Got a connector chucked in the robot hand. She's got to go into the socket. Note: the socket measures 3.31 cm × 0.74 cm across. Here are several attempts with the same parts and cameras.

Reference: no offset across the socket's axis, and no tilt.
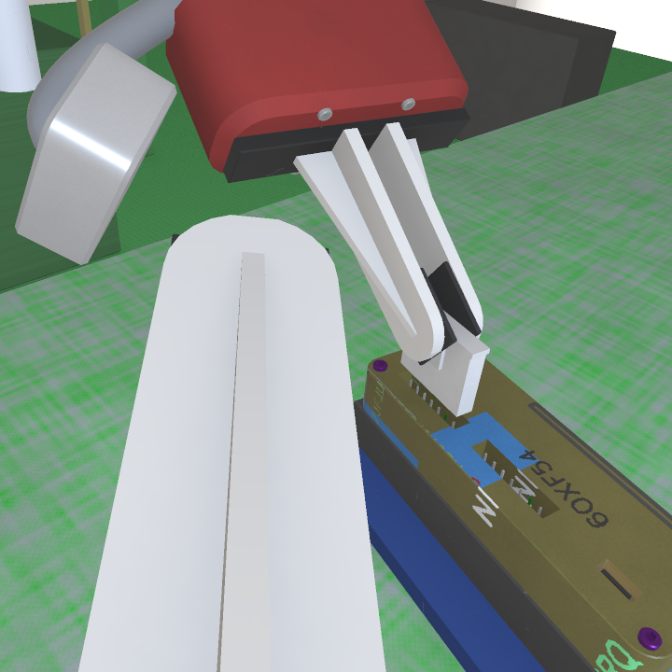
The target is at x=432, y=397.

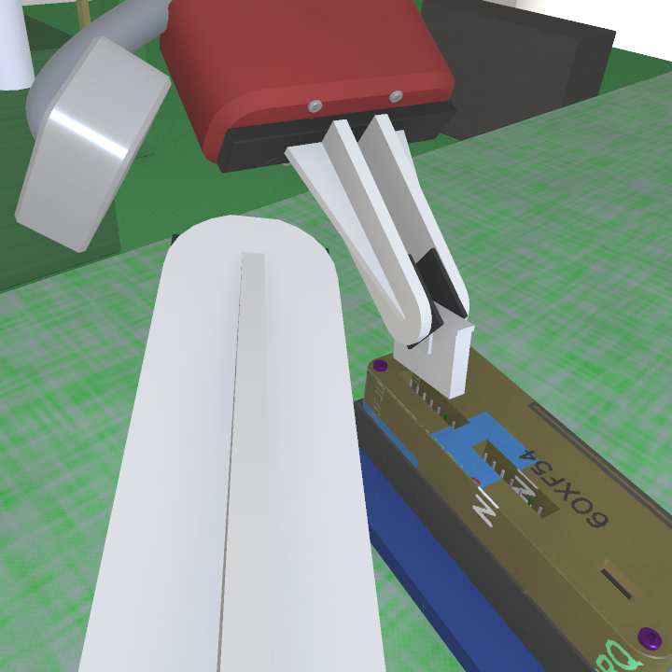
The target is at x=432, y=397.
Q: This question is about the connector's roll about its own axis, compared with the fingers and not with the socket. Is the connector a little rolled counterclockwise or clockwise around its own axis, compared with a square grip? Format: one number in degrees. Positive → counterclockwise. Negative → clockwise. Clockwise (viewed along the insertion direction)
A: 0.0
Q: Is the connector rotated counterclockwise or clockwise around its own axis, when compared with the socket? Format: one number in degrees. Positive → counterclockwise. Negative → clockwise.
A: +0.6
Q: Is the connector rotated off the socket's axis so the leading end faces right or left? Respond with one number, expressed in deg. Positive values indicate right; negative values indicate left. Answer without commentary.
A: +5.2
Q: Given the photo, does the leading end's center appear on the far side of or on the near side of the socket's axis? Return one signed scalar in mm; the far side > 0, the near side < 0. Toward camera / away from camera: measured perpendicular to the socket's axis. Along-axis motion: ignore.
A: +6
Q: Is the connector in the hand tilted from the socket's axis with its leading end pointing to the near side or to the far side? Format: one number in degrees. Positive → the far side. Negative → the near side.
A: -6.1
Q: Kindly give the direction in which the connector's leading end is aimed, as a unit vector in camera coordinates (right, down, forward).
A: [-0.01, 0.88, 0.48]

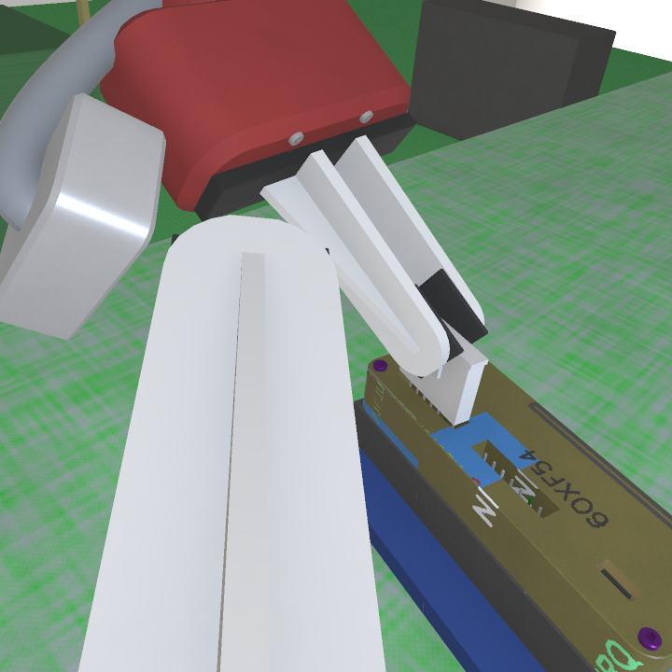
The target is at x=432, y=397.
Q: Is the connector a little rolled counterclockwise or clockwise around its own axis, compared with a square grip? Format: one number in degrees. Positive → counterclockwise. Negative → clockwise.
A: -16.6
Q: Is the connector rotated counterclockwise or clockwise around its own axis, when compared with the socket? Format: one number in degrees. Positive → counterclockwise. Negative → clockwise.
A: -0.3
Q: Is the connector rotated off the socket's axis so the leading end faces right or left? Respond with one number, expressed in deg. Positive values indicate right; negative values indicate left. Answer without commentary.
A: -1.1
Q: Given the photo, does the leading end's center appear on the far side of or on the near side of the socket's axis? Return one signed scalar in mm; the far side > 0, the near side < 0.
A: 0
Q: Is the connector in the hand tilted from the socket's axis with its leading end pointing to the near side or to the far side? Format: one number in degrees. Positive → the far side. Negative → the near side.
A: +0.5
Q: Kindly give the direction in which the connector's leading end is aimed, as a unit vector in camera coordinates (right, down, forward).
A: [-0.09, 0.80, 0.60]

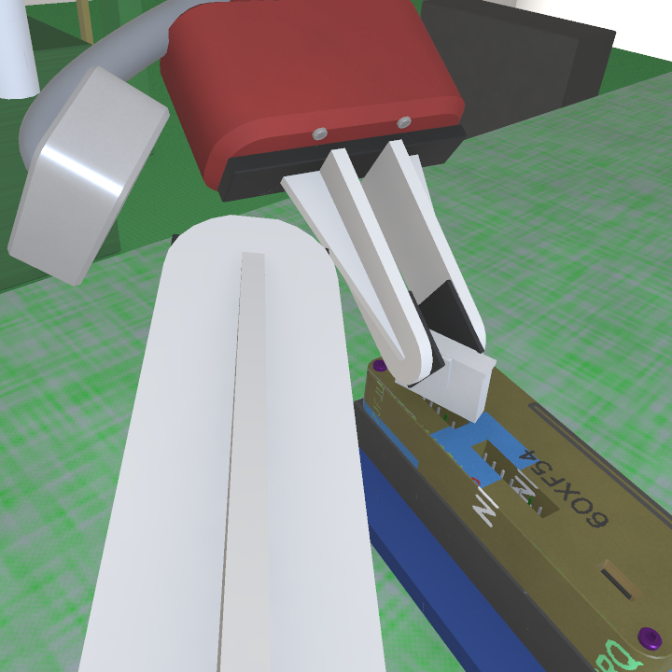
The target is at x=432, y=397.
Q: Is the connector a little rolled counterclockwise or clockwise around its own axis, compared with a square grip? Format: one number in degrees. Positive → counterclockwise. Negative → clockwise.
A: +23.9
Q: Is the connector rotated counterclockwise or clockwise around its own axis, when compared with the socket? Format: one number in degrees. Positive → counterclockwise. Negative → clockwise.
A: +23.3
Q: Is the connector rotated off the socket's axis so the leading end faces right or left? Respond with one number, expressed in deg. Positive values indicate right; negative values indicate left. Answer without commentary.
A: +3.5
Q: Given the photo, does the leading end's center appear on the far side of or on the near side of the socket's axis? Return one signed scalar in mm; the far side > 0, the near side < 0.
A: 0
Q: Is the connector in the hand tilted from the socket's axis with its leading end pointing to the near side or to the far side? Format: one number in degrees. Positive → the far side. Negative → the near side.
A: +12.6
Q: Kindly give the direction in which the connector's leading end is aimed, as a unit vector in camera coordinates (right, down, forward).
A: [0.04, 0.68, 0.73]

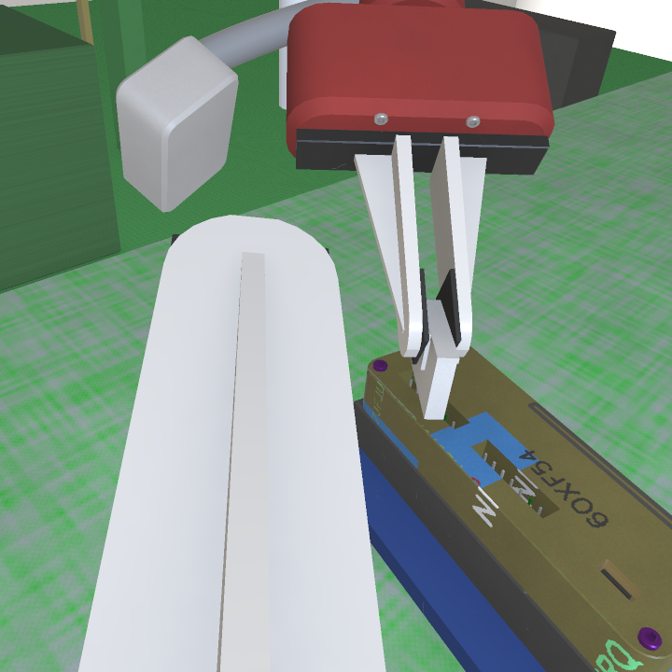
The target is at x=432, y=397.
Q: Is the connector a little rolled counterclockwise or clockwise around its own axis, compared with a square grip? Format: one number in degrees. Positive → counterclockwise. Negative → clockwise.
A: 0.0
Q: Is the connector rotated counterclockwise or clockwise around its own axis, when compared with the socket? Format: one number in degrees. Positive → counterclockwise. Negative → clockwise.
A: -28.1
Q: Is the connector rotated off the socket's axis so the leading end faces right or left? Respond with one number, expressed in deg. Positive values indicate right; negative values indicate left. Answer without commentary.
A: -0.7
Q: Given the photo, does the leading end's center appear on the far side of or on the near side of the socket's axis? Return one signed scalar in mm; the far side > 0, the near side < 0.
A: +3
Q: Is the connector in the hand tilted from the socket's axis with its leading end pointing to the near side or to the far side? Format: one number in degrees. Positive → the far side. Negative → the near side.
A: -0.4
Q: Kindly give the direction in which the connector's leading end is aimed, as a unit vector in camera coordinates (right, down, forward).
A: [-0.08, 0.81, 0.58]

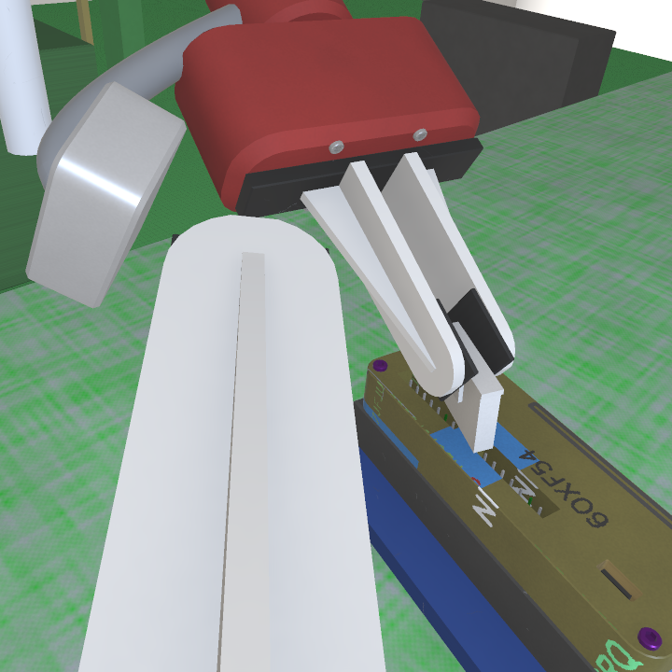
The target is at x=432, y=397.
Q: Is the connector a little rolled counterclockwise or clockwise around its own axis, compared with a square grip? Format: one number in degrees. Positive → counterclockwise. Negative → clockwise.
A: -15.7
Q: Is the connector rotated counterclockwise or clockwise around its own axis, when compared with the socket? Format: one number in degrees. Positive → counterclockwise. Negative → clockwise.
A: -15.7
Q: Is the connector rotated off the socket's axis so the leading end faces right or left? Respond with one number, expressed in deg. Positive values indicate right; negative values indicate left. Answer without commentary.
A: +5.4
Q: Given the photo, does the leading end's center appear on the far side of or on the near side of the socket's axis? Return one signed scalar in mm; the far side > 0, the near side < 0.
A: -10
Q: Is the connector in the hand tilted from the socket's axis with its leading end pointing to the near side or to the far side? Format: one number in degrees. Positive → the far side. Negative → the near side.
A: +5.5
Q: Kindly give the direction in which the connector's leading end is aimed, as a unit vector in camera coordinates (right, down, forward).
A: [0.05, 0.77, 0.64]

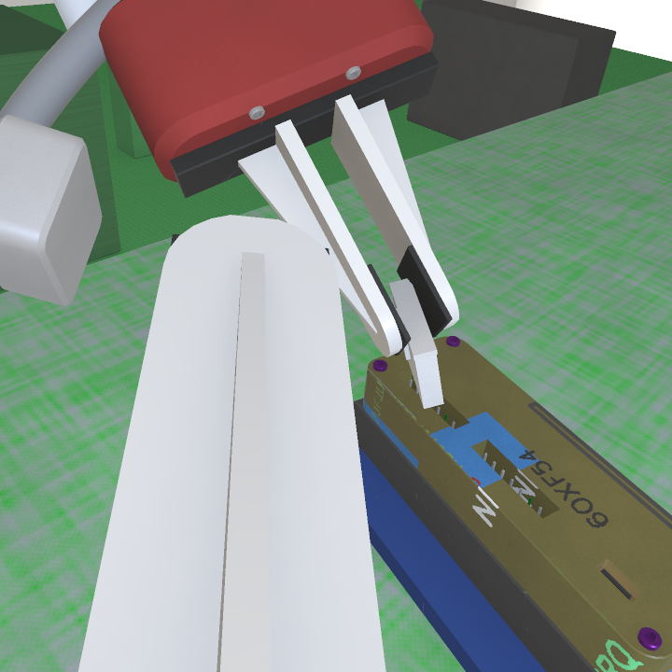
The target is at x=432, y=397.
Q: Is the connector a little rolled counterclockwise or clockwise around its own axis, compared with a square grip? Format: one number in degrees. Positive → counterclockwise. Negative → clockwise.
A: -15.2
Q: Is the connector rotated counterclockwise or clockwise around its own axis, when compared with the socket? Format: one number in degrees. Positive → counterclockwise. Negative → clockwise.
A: -22.4
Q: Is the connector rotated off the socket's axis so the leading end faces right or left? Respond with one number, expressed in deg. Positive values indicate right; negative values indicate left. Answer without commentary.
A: +13.1
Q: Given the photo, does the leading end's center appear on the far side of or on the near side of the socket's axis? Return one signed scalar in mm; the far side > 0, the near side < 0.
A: -4
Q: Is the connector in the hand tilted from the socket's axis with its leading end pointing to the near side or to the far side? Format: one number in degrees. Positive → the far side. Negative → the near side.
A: +13.5
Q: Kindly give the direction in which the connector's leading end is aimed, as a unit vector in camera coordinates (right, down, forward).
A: [0.20, 0.68, 0.70]

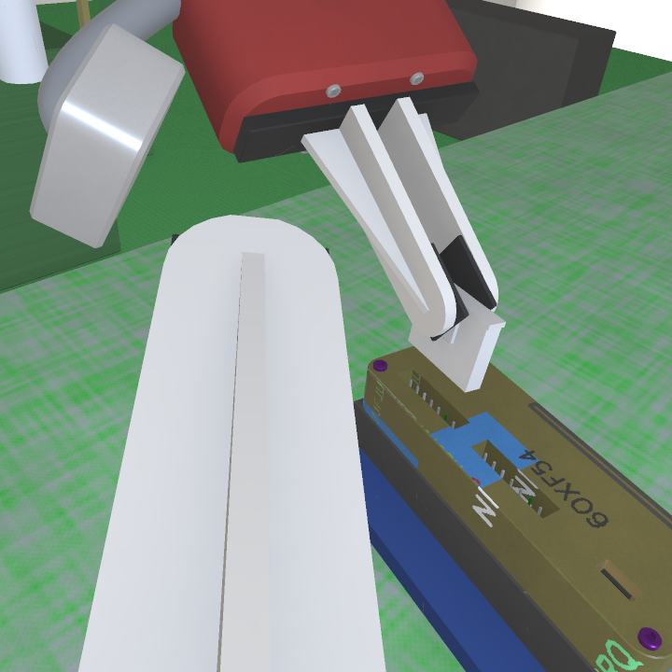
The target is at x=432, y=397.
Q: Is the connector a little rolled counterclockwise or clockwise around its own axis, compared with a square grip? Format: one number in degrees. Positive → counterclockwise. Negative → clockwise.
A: 0.0
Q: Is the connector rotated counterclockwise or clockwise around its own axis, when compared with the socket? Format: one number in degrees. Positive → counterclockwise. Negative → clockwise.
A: 0.0
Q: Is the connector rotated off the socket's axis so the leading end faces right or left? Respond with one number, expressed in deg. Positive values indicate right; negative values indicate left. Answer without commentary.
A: -4.7
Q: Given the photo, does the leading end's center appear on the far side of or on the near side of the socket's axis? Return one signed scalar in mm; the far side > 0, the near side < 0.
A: +4
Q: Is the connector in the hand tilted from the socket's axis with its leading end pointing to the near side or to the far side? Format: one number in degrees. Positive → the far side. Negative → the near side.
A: -5.1
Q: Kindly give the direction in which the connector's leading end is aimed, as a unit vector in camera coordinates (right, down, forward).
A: [-0.17, 0.83, 0.52]
